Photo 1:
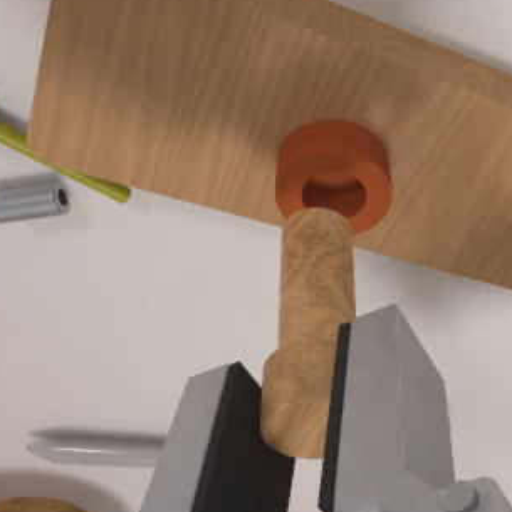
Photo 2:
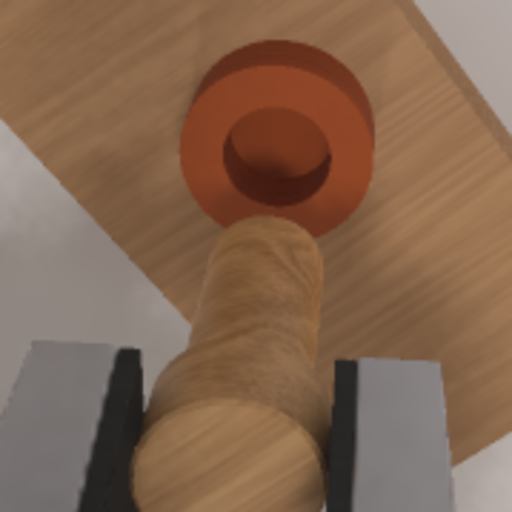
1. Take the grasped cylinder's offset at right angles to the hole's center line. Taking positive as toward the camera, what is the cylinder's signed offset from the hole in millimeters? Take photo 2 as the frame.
-7.7 mm
